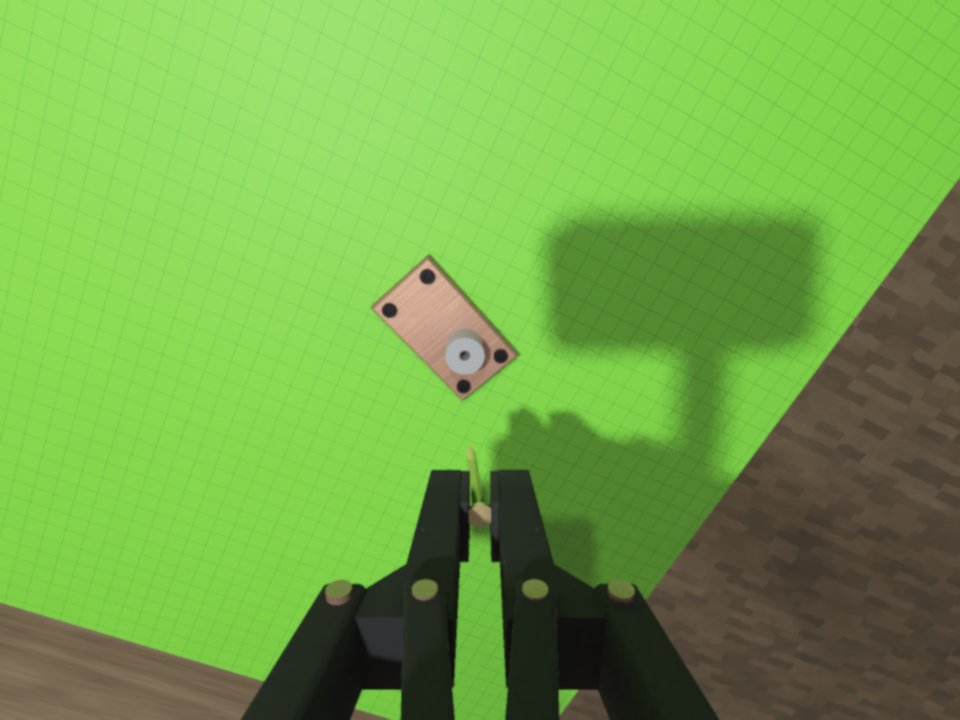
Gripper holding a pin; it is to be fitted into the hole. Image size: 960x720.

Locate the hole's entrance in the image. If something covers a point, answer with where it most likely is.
(464, 356)
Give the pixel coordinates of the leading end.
(469, 445)
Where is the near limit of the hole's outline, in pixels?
(464, 351)
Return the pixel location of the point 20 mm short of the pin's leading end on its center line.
(475, 487)
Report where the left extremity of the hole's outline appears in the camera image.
(459, 356)
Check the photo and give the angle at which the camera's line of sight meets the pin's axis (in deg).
32
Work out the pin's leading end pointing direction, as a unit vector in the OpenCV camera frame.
[-0.10, -0.40, 0.91]
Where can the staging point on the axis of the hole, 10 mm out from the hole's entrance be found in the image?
(465, 365)
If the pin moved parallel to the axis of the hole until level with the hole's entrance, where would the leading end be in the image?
(466, 364)
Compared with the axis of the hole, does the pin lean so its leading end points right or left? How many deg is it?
3 deg left
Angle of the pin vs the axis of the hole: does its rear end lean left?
No
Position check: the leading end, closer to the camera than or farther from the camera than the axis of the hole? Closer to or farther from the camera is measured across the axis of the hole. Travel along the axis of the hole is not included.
Farther
